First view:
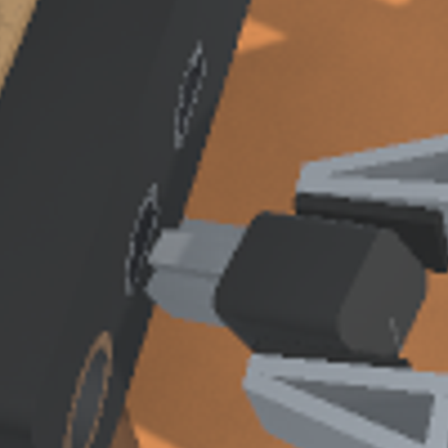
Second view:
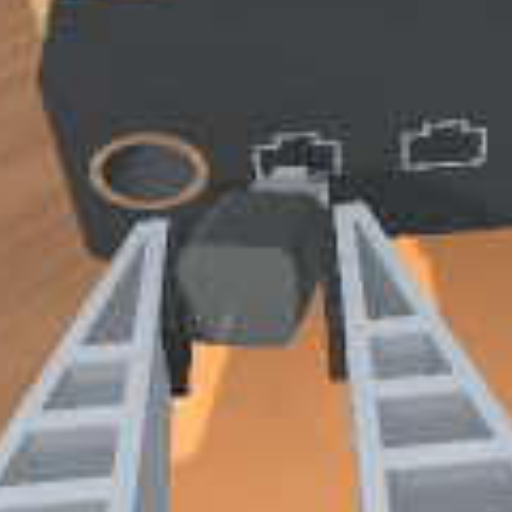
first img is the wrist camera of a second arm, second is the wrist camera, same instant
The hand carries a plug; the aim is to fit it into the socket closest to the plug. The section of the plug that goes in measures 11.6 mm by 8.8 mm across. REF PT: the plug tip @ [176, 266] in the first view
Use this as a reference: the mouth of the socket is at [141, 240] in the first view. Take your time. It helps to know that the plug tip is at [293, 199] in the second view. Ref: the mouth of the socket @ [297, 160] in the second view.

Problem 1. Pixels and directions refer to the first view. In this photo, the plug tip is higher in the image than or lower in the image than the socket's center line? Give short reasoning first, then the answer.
Tip at [176, 266], socket at [141, 240]
Gap along the axis ≈ 5.0 mm
Pushed straight in, it lands at [141, 259]
Its miss has a component of 18.2 px toward the bottom of the picture
Scale that way ≈ 7.5 px/mm
Offset = 18.2 / 7.5 = 2.4 mm
Final answer: Lower
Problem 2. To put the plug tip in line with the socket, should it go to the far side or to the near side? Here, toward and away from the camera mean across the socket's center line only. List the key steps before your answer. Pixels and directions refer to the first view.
The first view: tip at [176, 266], socket at [141, 240]
The second view: tip at [293, 199], socket at [297, 160]
Let g be the gap along the axis, d the offset away from the first view's camera, and s the offset downward in the first view
s ≈ 2.4 mm
In the first view it looks 5.4 mm out along the axis: 0.98 g + 0.19 d = 5.4
In the second view it looks -1.1 mm across the axis (right is positive): 0.43 d - 0.9 s = -1.1
Solving: g = 5.0 mm, d = 2.5 mm
Final answer: Near side
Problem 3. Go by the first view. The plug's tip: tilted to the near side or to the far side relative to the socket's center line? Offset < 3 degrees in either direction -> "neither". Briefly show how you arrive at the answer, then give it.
If it were straight, the plug would be seen about 80° from end-on
It's seen about 46° from end-on
Its back end leans 80 - 46 = 34° to the near side, so its tip points to the far side
Final answer: Far side
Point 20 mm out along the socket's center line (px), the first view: [286, 272]
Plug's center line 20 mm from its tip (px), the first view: [287, 286]
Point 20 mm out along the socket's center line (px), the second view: [304, 266]
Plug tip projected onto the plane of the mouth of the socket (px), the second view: [291, 174]
